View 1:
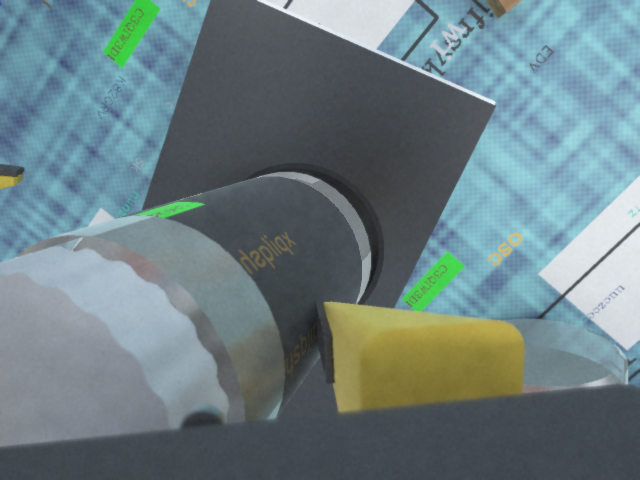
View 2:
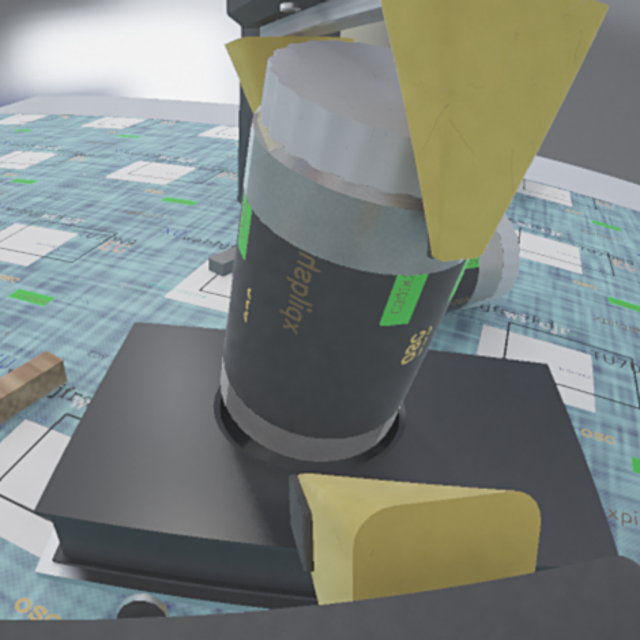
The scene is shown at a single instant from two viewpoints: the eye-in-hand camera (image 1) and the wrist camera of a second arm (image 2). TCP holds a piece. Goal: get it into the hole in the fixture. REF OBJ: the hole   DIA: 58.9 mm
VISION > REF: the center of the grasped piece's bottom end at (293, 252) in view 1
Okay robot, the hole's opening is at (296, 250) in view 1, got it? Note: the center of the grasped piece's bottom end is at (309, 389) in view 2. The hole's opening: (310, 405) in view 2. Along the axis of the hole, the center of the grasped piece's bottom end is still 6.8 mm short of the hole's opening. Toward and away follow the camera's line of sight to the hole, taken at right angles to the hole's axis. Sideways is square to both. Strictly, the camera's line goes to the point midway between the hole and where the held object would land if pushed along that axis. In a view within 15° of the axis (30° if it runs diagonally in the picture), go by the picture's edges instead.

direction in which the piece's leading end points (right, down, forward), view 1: [0.33, -0.25, 0.91]

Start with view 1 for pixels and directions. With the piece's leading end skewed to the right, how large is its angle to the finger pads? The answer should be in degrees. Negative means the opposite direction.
25.4

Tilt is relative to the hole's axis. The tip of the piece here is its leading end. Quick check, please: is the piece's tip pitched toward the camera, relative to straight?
Yes

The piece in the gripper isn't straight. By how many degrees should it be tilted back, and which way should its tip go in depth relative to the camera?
8.8°, tip away from the camera
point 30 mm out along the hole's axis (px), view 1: (282, 275)
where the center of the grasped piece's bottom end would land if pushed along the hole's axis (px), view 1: (296, 247)
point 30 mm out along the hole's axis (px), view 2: (317, 326)
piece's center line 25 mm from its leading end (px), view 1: (261, 275)
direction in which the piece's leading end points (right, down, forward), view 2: [-0.15, 0.62, 0.77]
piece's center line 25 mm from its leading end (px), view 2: (325, 334)
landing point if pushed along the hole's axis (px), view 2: (307, 406)

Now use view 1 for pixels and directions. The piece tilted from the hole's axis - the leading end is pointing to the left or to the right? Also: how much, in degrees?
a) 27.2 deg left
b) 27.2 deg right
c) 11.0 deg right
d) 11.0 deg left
c

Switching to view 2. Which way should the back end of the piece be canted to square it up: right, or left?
It should be canted left.

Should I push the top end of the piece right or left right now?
Left

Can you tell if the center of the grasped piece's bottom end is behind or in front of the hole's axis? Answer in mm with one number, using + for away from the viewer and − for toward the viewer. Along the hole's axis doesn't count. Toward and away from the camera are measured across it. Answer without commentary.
-0.7

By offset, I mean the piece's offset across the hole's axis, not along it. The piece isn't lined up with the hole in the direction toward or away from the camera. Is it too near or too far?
Too near
